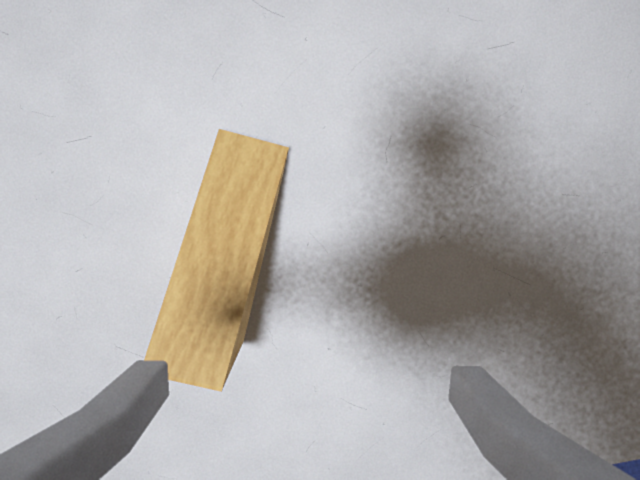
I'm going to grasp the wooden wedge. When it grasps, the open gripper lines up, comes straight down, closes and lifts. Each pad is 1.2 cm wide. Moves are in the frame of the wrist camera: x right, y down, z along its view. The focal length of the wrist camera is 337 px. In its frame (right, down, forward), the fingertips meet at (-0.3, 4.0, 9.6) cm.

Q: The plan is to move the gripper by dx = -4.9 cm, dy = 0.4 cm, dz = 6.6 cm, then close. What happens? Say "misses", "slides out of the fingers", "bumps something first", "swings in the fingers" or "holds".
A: holds

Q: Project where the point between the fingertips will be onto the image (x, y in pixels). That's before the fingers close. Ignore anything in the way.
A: (212, 331)
